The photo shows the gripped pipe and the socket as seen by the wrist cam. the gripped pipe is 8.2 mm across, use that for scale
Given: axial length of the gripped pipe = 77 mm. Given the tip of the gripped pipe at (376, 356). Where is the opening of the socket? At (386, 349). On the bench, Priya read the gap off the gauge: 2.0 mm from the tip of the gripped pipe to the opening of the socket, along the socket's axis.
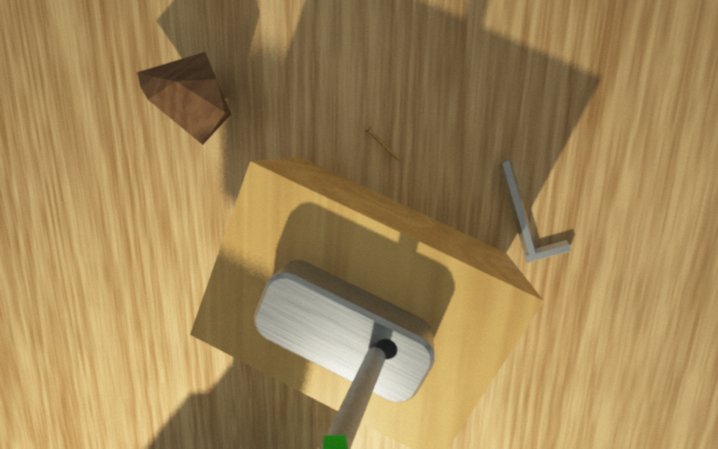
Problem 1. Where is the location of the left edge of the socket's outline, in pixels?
(375, 346)

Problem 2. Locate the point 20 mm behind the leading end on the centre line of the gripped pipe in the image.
(362, 387)

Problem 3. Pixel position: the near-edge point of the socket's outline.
(388, 339)

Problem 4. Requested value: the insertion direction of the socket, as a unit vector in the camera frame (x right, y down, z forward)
[0.17, -0.21, 0.96]

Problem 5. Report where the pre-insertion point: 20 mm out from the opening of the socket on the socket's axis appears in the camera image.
(381, 379)

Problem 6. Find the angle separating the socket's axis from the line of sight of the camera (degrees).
32

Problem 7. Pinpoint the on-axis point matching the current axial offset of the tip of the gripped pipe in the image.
(385, 351)

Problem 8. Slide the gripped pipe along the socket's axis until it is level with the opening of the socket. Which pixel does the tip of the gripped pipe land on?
(376, 353)

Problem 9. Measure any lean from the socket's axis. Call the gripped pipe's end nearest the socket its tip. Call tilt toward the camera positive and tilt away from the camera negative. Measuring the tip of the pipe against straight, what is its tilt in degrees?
+2°

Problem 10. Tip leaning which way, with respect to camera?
Toward the camera.

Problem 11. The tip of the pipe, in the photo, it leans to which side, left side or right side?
right

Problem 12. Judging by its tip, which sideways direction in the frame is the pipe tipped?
Right

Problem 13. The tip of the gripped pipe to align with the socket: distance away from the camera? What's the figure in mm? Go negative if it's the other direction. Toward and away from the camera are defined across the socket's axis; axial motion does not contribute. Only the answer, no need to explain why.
-3.1

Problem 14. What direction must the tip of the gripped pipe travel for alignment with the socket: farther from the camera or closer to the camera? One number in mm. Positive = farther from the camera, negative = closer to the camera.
-3.1
